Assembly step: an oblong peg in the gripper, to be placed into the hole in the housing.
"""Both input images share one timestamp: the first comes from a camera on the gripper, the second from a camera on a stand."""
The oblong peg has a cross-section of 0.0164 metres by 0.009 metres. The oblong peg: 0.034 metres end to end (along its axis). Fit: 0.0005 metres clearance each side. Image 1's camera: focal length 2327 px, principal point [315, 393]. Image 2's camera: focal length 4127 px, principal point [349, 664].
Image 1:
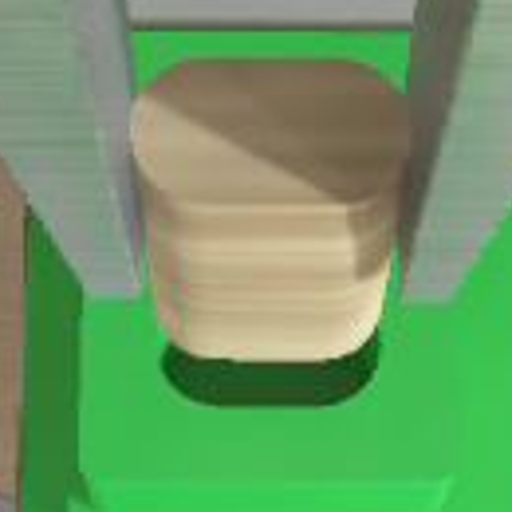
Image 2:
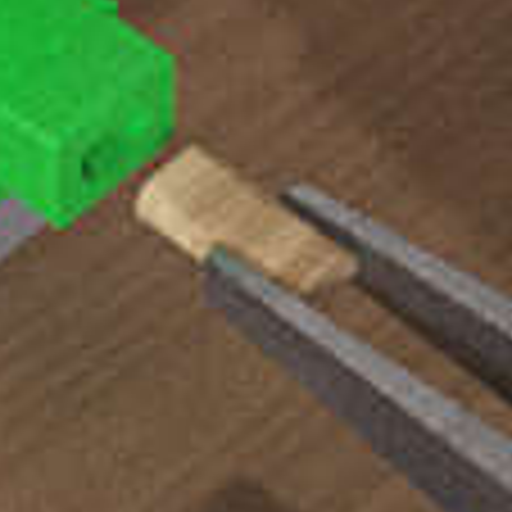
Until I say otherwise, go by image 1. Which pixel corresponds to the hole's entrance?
[268, 344]
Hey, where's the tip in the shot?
[268, 299]
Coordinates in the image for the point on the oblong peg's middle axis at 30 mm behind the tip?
[271, 155]
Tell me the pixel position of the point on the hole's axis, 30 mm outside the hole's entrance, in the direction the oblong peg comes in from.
[269, 220]
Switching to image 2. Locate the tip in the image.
[169, 181]
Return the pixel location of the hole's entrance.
[116, 143]
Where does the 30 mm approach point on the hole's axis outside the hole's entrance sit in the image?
[249, 238]
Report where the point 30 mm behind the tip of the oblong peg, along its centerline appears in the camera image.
[303, 278]
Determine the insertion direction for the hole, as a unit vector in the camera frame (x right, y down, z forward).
[-0.75, -0.57, 0.34]
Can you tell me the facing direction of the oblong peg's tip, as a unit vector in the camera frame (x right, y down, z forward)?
[-0.75, -0.57, 0.34]
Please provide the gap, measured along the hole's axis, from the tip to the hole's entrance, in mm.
12 mm
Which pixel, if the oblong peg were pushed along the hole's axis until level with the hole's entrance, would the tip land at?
[116, 143]
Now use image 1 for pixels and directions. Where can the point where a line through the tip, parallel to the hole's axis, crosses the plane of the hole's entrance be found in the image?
[267, 343]
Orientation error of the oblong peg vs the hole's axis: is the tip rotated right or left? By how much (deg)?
0°
